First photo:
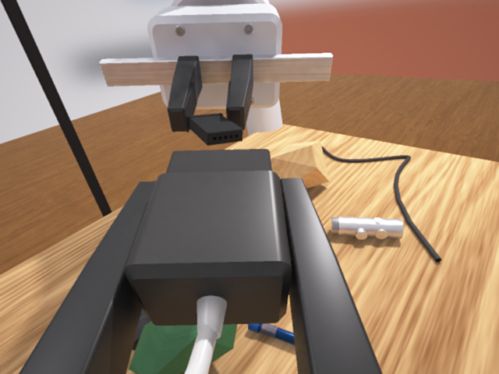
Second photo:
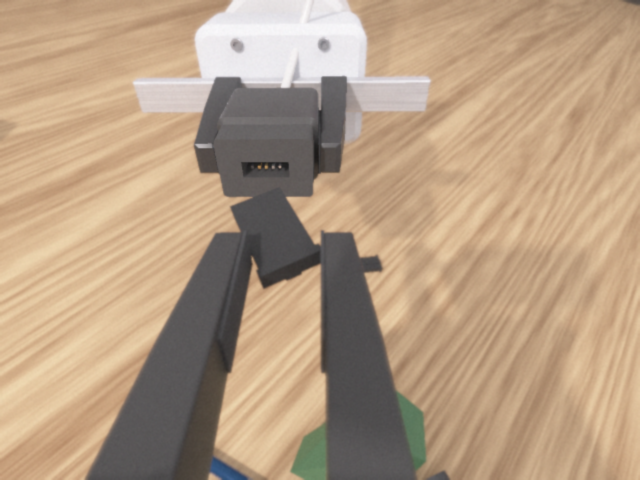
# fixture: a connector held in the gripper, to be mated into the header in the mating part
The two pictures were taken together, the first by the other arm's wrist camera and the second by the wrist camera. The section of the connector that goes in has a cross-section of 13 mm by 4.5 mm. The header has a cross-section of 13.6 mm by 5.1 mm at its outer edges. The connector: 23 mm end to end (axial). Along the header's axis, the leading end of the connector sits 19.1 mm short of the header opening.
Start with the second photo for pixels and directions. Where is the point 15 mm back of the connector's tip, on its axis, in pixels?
(279, 244)
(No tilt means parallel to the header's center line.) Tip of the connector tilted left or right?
Left
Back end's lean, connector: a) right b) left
a
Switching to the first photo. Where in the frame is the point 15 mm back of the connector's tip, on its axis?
(210, 125)
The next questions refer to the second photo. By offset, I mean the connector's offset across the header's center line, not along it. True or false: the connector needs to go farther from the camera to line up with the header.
True
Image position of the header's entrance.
(265, 169)
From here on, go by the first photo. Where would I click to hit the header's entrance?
(223, 176)
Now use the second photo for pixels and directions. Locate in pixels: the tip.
(256, 201)
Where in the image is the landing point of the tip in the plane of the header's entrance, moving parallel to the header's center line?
(265, 164)
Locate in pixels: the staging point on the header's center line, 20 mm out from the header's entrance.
(256, 209)
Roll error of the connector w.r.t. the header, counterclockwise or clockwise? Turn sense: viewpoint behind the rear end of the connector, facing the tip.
Counterclockwise
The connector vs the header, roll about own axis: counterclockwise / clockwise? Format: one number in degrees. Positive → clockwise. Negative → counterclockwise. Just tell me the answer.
-6.3
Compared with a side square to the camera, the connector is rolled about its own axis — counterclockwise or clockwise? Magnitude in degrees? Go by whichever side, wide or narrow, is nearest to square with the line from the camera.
Clockwise, 8.6°
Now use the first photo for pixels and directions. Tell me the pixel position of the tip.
(225, 137)
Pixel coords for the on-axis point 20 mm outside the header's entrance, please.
(226, 140)
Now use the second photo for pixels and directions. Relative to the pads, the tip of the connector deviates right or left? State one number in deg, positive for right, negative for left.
-26.2
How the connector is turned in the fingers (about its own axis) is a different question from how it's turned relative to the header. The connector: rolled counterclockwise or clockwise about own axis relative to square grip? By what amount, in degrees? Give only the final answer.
Counterclockwise, 3.6°
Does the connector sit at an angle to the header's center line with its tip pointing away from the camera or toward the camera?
Toward
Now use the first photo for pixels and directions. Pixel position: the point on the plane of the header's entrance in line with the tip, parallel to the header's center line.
(222, 171)
